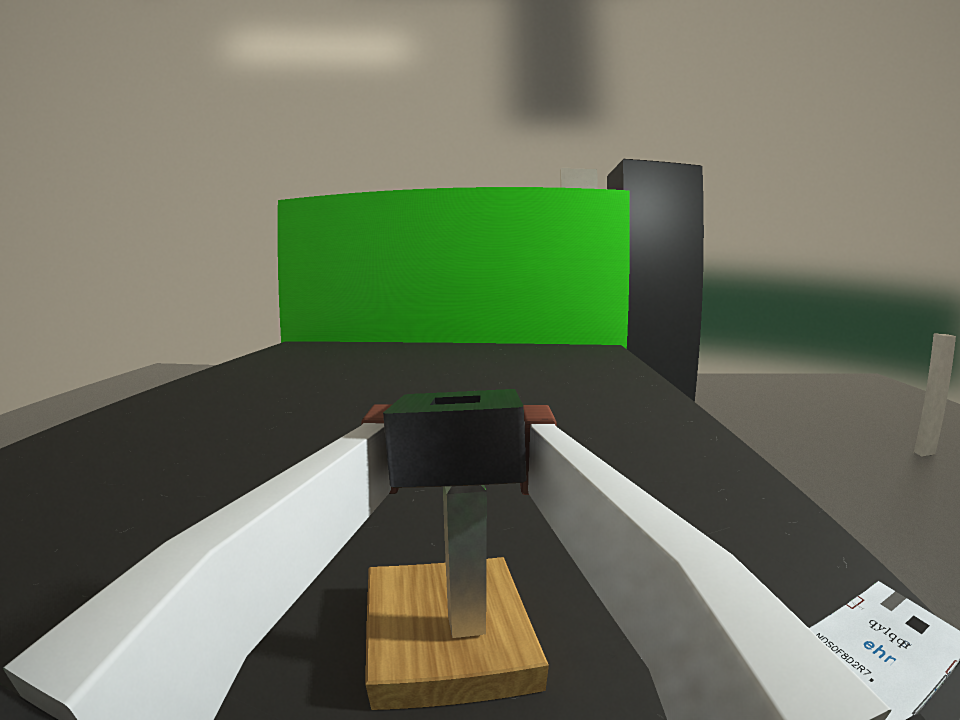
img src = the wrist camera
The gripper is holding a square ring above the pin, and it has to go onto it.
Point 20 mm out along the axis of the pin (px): (463, 420)

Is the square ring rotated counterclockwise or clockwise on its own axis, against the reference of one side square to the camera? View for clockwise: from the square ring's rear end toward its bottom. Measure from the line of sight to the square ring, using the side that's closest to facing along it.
Clockwise

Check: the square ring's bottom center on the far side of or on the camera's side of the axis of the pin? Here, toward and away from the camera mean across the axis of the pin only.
Camera's side

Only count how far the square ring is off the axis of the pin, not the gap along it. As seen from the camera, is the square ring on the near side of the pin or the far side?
near

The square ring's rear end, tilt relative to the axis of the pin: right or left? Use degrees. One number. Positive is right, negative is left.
-3
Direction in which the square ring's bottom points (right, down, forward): [0.05, 1.00, 0.06]
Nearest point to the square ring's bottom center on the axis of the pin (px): (463, 453)
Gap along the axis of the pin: 9.0 mm

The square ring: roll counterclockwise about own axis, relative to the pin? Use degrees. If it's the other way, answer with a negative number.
-10
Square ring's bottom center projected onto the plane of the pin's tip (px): (460, 493)
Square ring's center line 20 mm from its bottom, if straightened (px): (459, 402)

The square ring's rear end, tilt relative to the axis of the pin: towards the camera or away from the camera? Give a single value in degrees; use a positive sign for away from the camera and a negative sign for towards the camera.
7

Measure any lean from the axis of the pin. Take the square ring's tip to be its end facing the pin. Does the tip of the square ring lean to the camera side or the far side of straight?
It leans to the camera side, by 7°.
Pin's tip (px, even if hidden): (463, 478)

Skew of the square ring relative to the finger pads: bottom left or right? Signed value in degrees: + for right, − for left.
3
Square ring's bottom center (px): (460, 466)
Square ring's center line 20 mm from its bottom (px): (456, 400)
